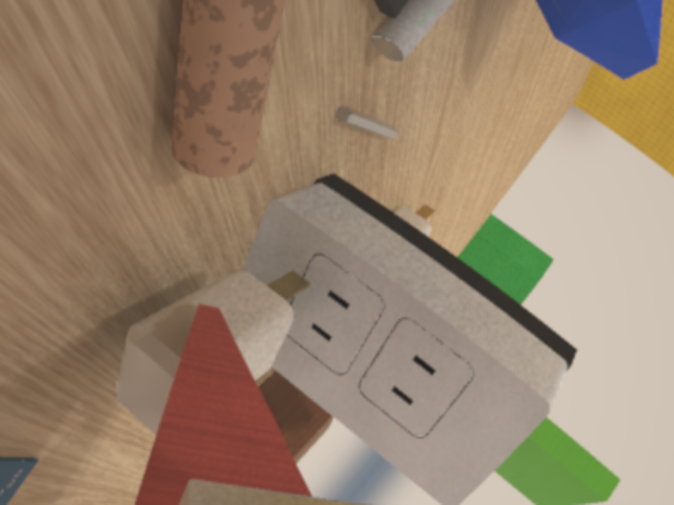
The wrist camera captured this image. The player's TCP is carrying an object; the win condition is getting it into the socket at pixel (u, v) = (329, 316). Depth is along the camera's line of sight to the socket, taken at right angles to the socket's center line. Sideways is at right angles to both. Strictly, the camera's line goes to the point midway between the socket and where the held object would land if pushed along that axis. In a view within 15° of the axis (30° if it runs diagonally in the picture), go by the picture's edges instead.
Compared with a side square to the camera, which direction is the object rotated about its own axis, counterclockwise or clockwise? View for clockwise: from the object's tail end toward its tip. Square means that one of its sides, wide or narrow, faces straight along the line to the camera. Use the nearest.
Counterclockwise
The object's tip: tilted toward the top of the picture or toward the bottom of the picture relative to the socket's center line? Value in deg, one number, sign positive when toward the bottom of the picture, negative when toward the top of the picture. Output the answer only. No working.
-1
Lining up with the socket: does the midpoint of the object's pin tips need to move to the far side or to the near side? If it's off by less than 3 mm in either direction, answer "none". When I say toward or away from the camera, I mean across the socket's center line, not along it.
Near side
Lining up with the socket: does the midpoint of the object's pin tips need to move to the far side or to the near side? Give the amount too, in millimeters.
4.7 mm to the near side
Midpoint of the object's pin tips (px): [293, 295]
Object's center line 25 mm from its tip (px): [240, 328]
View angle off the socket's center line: 38°
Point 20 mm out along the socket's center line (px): [290, 344]
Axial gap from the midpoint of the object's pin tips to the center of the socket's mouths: 2.5 mm
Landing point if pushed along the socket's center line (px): [298, 292]
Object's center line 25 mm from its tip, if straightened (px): [239, 328]
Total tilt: 1°
